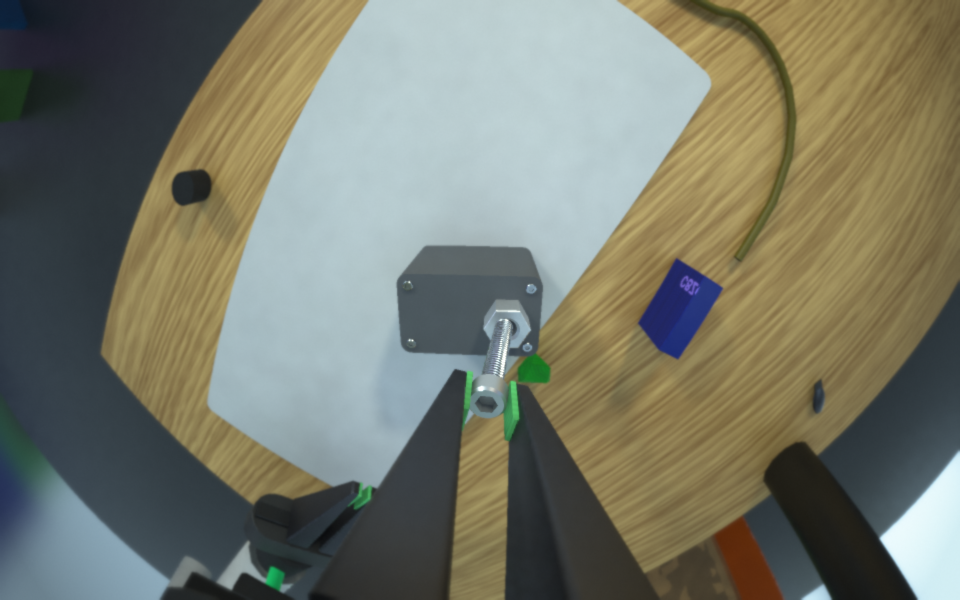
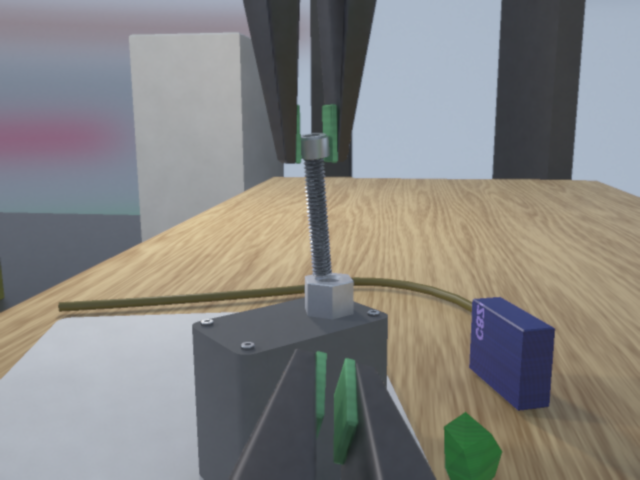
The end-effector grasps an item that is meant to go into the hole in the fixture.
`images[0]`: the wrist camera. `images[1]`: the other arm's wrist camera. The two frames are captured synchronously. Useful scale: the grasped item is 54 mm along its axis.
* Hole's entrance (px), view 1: (507, 330)
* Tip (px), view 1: (503, 326)
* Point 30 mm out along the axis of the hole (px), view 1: (509, 364)
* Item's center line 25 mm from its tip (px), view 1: (497, 356)
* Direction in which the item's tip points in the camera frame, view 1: [0.15, -0.39, 0.91]
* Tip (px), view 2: (322, 274)
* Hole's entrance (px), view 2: (328, 278)
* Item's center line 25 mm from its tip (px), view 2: (317, 212)
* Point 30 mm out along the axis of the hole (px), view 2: (328, 202)
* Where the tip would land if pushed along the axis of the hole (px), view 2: (322, 277)
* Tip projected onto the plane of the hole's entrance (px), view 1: (503, 325)

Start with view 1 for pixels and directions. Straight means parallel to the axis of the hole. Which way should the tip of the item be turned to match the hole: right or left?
Left

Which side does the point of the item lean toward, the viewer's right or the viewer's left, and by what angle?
The viewer's right, 7°

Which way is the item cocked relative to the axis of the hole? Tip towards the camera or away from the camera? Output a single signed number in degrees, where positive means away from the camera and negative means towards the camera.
-1

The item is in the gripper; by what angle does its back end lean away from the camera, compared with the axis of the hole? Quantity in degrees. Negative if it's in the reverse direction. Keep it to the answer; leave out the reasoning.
1

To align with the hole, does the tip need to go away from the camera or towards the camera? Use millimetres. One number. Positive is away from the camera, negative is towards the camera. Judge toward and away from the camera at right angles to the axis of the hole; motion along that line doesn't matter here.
2

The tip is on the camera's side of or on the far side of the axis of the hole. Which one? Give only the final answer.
Camera's side

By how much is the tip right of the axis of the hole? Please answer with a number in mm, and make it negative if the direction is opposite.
-1

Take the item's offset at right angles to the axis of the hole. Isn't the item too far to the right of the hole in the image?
No

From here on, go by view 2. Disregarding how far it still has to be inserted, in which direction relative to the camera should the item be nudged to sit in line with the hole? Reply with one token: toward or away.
toward

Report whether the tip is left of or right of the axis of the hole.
Left

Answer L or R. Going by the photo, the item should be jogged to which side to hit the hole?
R

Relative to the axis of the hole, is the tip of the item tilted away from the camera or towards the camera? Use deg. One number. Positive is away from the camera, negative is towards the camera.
5
